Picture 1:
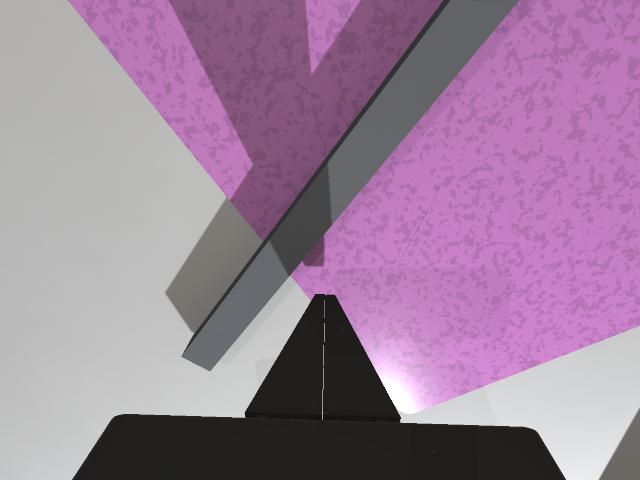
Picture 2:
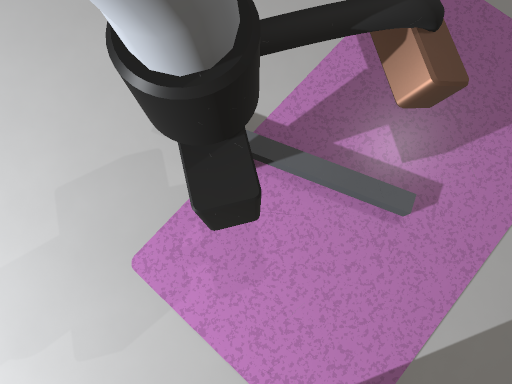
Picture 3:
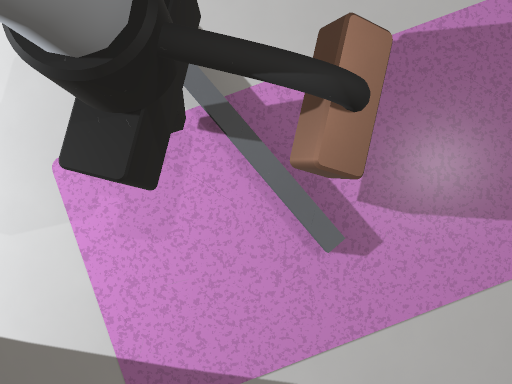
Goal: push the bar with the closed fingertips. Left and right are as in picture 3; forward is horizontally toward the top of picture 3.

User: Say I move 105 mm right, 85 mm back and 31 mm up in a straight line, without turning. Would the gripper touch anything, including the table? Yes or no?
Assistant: No
